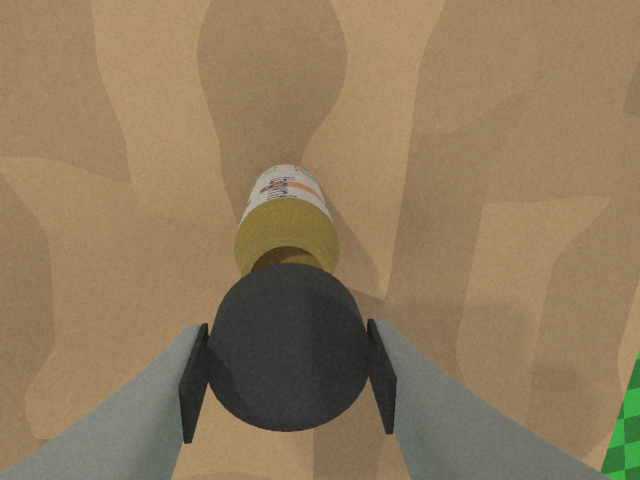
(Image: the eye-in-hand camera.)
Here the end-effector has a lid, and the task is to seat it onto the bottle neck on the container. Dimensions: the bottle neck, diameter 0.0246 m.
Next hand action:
It's lined up and straight, so guide it straight on.

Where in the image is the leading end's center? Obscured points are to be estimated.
x=288, y=330

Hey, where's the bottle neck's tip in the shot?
x=287, y=282

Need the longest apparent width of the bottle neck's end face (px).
90

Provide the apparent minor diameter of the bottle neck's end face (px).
82

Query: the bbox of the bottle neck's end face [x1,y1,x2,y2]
[242, 239, 331, 322]

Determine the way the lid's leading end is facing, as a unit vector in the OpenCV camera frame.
[-0.07, -0.29, 0.95]

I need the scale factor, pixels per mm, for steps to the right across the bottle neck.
3.8

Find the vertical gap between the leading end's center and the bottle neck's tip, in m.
0.0265

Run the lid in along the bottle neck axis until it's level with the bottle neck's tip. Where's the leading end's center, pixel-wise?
x=288, y=281

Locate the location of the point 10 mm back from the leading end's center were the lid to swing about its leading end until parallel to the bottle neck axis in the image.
x=289, y=356
